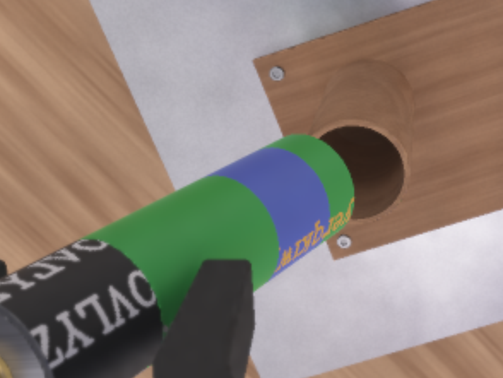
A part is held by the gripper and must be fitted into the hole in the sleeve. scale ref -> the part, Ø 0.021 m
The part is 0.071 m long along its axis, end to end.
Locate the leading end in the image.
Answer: x=308, y=185
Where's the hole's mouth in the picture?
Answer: x=353, y=173
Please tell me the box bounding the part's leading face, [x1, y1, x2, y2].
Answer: [264, 133, 355, 236]
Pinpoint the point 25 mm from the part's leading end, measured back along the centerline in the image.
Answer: x=225, y=235
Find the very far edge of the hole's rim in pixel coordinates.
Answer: x=341, y=217
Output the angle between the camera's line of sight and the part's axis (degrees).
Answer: 40
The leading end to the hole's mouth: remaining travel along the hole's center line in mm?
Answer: 32 mm
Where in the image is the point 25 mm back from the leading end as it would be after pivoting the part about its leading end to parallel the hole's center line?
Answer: x=289, y=245
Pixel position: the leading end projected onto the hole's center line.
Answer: x=340, y=235
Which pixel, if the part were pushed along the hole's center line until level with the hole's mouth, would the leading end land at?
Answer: x=327, y=129
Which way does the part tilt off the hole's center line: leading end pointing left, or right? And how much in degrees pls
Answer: 26° right
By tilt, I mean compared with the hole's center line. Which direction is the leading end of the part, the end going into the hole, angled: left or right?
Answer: right
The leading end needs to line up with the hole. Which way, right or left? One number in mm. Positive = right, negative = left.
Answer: 8
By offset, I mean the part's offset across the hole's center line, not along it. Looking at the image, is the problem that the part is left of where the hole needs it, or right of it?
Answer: It's left of it.
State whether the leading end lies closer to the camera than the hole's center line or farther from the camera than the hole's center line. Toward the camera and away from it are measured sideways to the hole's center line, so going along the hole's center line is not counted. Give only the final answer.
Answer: closer
